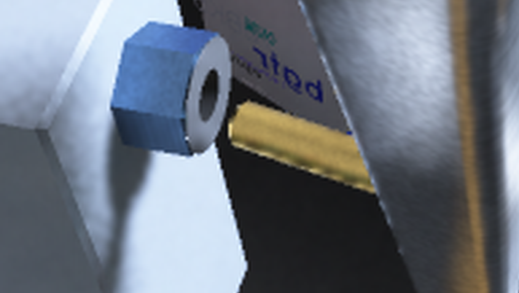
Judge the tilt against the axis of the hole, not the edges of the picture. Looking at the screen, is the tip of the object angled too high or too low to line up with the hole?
Too high
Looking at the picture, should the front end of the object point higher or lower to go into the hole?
lower
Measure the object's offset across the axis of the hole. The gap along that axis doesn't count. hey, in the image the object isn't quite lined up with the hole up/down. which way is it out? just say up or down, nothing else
down
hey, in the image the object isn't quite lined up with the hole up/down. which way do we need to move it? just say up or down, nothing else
up
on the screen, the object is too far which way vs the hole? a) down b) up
a
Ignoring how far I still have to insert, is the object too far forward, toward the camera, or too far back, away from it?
It's too far forward.
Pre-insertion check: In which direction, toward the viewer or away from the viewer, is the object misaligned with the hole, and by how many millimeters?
Toward the viewer, 1.2 mm
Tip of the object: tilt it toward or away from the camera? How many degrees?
Toward, 5°
